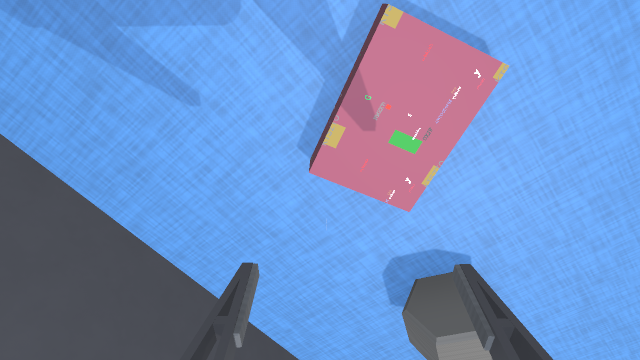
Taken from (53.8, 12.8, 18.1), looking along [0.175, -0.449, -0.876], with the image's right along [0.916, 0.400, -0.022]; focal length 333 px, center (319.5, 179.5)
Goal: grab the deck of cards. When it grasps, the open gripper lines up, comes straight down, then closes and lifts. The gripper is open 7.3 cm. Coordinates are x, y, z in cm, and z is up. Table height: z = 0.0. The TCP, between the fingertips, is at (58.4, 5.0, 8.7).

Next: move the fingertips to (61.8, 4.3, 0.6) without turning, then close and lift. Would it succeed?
No.

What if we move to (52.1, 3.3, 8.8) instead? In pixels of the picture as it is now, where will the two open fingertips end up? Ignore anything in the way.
(79, 246) and (277, 247)

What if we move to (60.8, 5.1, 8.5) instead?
(316, 282) and (503, 283)

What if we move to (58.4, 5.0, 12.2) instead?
(237, 354) and (492, 357)

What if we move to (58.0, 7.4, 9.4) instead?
(264, 231) and (491, 232)

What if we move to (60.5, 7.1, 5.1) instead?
(330, 195) and (492, 195)

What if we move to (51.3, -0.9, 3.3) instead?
(122, 231) and (251, 232)

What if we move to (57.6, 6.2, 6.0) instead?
(261, 198) and (431, 198)

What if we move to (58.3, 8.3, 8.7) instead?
(287, 201) and (507, 201)
